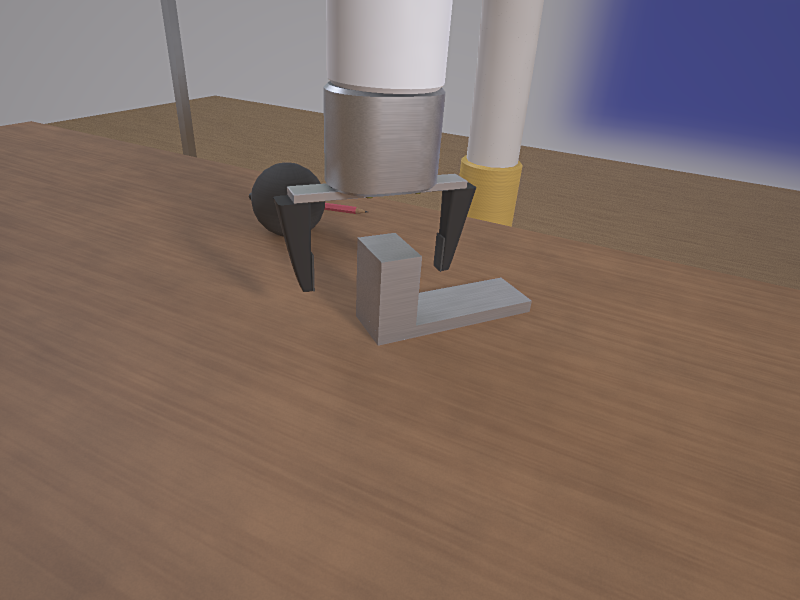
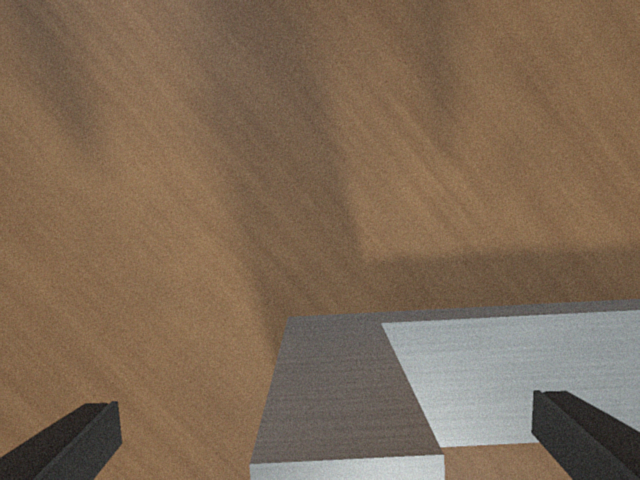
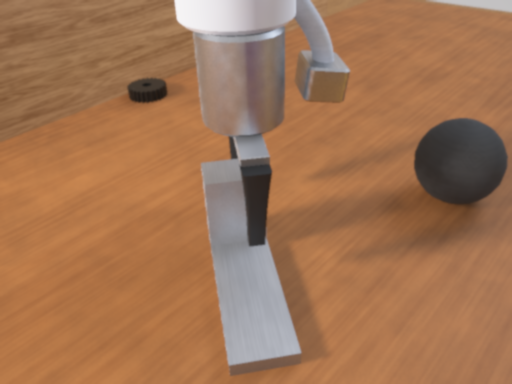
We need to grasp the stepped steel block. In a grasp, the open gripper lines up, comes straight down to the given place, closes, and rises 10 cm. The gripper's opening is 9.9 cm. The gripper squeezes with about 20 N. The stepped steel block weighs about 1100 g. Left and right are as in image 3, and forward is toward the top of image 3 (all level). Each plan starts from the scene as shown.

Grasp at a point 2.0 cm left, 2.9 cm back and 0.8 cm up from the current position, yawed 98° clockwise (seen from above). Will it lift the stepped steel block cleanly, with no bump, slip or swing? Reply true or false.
false

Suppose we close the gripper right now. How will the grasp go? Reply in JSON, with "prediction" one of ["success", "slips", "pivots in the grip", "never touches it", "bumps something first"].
{"prediction": "success"}

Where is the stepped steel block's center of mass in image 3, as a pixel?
(240, 237)

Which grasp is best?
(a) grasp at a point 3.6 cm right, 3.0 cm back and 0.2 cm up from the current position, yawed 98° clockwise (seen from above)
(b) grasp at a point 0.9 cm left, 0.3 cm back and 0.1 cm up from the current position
(b)

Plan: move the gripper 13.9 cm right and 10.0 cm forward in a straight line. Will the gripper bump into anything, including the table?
Yes
